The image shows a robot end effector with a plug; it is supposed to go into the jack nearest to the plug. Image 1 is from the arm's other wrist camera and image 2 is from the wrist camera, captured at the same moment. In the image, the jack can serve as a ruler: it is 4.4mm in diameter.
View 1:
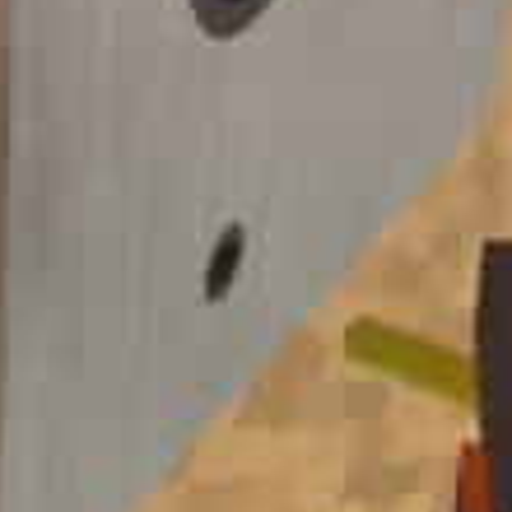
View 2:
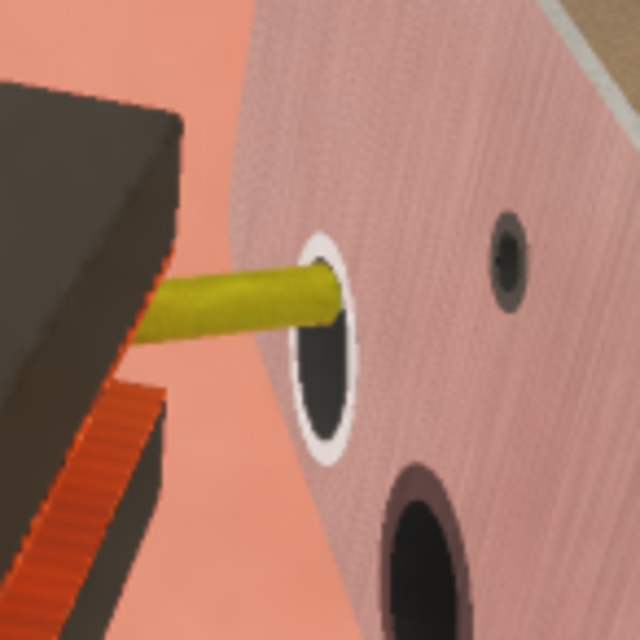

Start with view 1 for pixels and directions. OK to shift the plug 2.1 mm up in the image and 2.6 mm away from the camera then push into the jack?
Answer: No. Tilt the plug's rear end 6 degrees away from the camera, pivoting on its tip. Then make that move, and guide it straight in.

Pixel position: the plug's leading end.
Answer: (351, 334)

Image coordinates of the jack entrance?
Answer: (224, 263)

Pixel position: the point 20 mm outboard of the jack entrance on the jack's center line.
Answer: (444, 340)

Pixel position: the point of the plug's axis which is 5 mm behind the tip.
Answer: (405, 356)

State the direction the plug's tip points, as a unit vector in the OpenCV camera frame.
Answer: [-0.86, -0.32, 0.40]

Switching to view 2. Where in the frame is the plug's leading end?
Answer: (334, 292)

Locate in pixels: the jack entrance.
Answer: (508, 262)

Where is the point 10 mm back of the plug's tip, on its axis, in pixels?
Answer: (183, 308)

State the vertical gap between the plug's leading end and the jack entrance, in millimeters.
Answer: 13.3 mm

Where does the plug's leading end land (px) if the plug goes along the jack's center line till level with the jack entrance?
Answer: (524, 289)

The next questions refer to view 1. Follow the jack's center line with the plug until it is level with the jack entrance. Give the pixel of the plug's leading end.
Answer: (205, 282)
